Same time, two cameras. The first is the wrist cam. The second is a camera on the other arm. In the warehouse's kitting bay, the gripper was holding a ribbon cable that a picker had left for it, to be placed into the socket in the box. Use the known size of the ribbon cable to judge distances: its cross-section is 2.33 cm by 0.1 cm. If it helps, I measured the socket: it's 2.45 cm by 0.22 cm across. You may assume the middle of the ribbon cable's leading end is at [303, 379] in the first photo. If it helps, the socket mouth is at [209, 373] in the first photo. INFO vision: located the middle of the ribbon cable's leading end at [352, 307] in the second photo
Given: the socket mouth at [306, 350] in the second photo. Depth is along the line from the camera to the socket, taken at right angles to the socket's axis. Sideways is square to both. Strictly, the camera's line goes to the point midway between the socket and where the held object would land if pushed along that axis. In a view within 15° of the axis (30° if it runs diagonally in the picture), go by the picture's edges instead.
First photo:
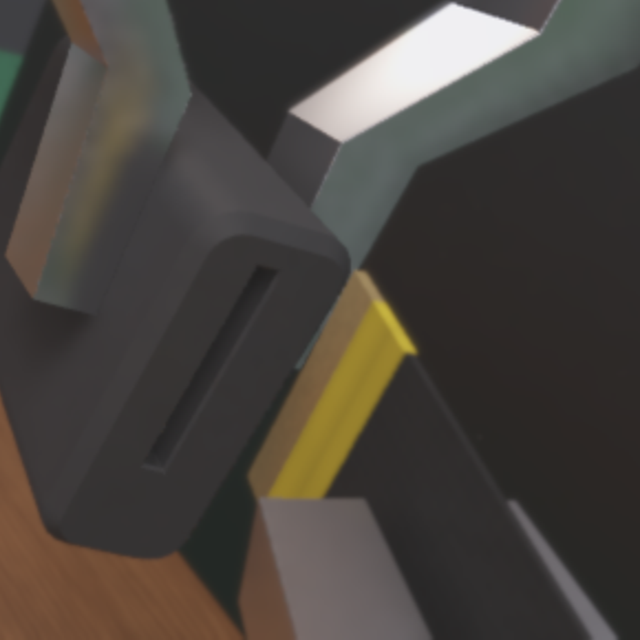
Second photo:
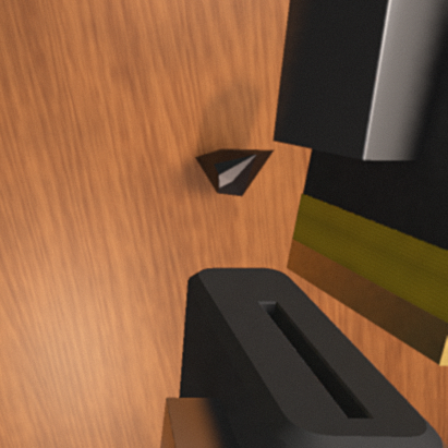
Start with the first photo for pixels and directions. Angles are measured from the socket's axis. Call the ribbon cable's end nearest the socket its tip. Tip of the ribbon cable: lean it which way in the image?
Left
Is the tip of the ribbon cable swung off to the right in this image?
Yes.
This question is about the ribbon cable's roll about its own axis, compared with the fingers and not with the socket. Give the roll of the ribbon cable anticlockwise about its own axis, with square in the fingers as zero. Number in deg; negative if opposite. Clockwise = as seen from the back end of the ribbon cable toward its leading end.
-13.5
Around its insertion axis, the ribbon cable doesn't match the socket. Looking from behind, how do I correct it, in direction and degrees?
Clockwise by 7.9°
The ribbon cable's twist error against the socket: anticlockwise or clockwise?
The twist error is anticlockwise.
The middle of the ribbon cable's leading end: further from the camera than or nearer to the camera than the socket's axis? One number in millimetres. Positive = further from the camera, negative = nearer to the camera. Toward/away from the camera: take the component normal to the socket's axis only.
-5
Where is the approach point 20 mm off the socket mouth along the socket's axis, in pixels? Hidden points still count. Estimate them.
[303, 528]
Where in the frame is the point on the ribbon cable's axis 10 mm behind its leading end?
[344, 466]
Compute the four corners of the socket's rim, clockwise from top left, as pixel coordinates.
[258, 267], [279, 273], [163, 470], [144, 465]
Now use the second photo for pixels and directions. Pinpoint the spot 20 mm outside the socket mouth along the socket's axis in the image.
[328, 205]
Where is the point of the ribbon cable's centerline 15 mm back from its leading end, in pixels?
[383, 174]
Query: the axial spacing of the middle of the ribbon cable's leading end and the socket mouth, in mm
11 mm
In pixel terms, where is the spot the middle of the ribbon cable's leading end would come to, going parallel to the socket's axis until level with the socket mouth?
[337, 391]
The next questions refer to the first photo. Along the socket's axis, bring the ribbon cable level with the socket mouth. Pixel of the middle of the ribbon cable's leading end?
[250, 306]
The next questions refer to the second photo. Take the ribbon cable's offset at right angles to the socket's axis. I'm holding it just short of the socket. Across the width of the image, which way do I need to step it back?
To the left.
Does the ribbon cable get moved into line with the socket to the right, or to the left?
left
